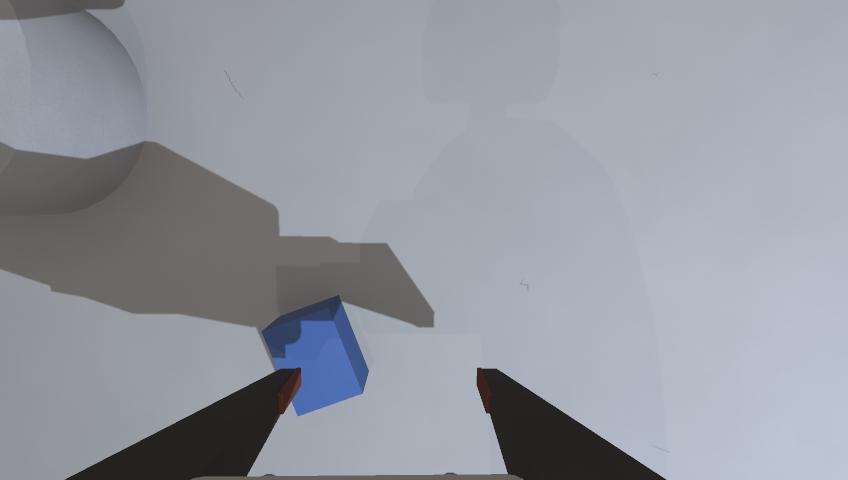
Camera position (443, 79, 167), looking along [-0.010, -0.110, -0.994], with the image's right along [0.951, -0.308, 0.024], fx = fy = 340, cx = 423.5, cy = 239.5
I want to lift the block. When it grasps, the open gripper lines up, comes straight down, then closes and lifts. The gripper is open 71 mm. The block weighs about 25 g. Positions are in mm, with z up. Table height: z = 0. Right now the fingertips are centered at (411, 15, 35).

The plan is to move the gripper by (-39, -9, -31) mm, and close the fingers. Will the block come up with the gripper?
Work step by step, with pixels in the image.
Open fingertips: (253, 385) and (396, 385)
Their height above the table: 4 mm
Way in: clear.
The fingers overlap it by 17 mm from their tips.
They meet a corner or a slope.
That's too steep for friction to hold.
Answer: No.

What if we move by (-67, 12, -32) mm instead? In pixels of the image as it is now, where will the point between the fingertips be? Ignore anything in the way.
(259, 363)

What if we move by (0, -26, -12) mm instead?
(409, 414)

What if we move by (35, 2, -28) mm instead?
(461, 320)

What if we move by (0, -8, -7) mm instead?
(396, 385)

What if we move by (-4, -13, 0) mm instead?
(390, 407)

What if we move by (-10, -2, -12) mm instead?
(371, 373)
